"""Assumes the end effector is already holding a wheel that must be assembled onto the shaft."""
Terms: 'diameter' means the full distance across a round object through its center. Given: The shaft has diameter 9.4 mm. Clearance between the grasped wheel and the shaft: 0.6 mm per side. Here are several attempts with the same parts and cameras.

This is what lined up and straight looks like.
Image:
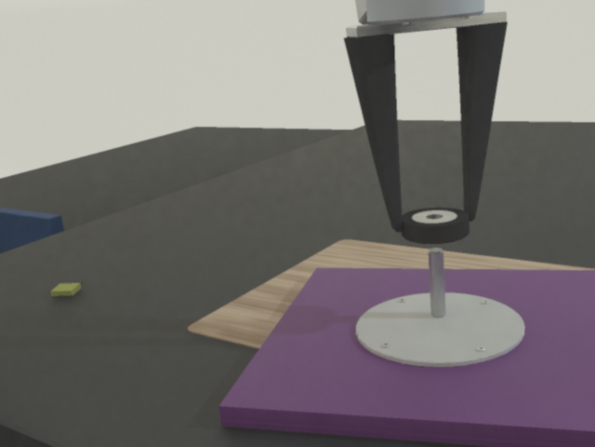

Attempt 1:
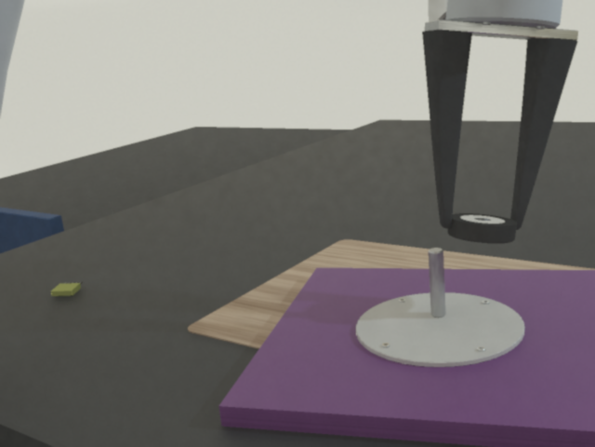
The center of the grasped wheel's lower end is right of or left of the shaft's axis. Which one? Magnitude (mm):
right, 27.8 mm
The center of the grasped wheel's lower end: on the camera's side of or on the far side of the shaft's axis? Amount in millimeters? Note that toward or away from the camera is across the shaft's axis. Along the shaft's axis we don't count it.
far side, 12.6 mm

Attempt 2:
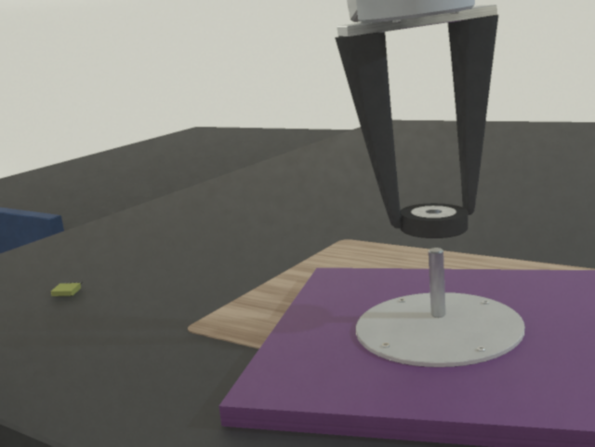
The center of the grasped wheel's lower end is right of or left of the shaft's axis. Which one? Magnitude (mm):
left, 0.8 mm
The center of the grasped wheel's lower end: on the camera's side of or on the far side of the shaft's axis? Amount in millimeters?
far side, 1.8 mm

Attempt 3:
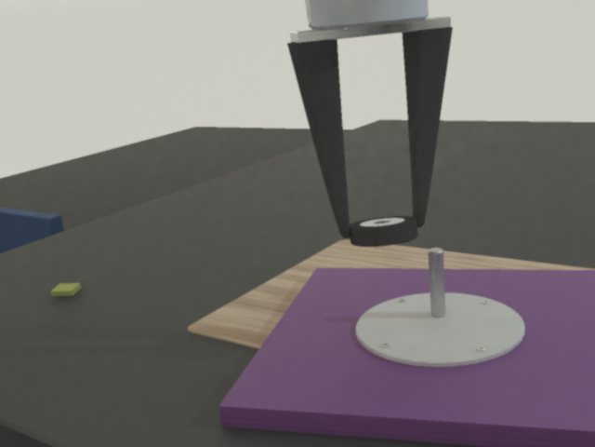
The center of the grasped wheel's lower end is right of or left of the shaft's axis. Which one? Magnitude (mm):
left, 31.3 mm
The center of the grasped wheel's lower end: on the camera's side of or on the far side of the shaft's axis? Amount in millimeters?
camera's side, 8.9 mm

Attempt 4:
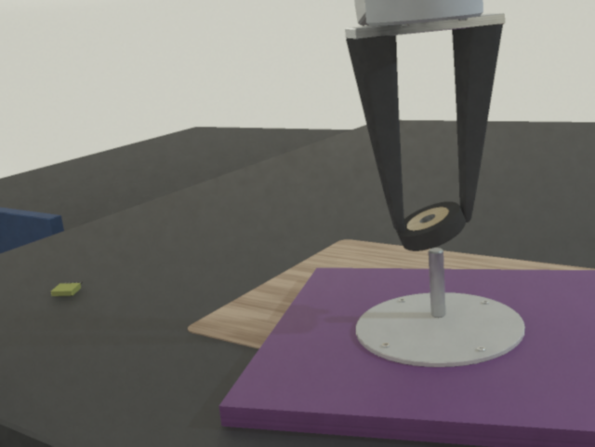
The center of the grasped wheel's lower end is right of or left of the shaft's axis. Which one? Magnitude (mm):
left, 0.5 mm
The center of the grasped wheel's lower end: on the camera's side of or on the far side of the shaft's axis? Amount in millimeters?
far side, 1.4 mm

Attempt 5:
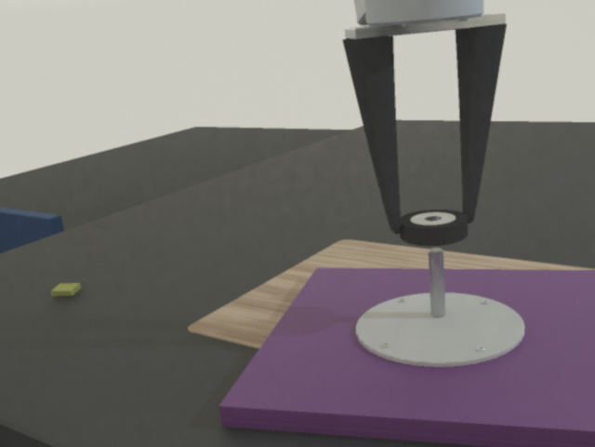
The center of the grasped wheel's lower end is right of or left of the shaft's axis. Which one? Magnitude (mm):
left, 0.9 mm
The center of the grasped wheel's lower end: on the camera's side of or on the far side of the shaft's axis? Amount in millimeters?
camera's side, 1.1 mm

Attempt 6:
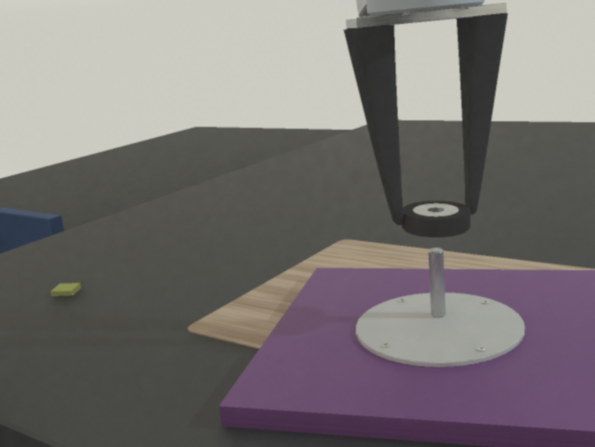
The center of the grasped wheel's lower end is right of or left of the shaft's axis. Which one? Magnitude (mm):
right, 0.6 mm
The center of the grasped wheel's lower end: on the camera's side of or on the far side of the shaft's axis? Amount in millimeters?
camera's side, 1.4 mm

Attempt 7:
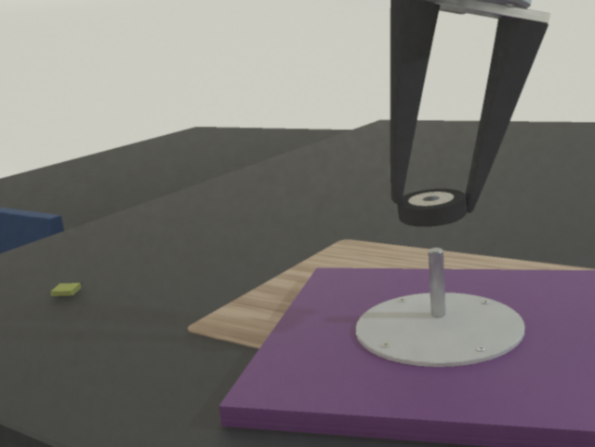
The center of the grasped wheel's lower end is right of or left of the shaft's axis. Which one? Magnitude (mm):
left, 1.0 mm
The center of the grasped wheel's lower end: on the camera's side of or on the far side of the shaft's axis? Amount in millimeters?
far side, 1.1 mm
